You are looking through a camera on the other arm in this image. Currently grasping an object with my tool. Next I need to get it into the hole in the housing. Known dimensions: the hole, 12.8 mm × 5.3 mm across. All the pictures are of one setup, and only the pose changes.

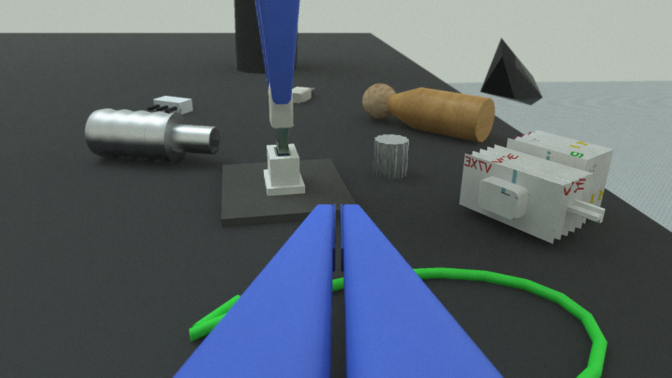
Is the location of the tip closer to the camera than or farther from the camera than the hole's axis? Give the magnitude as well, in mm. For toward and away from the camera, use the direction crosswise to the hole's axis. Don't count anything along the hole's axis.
0 mm
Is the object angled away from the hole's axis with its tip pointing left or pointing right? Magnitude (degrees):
0°
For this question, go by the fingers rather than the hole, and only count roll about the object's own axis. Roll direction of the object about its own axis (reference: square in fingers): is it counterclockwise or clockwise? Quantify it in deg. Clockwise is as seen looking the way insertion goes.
0°
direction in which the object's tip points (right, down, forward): [-0.01, 0.92, 0.39]
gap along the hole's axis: 1 mm

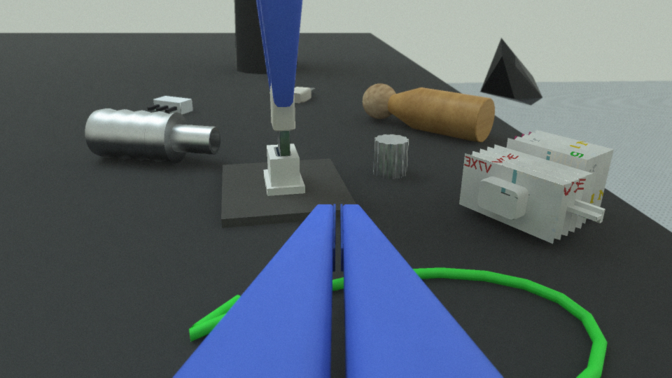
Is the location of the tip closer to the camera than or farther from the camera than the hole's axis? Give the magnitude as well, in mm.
3 mm closer
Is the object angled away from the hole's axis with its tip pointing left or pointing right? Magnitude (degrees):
0°
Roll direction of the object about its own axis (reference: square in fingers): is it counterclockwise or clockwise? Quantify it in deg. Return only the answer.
0°
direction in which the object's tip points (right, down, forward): [-0.01, 0.91, 0.41]
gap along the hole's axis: 1 mm
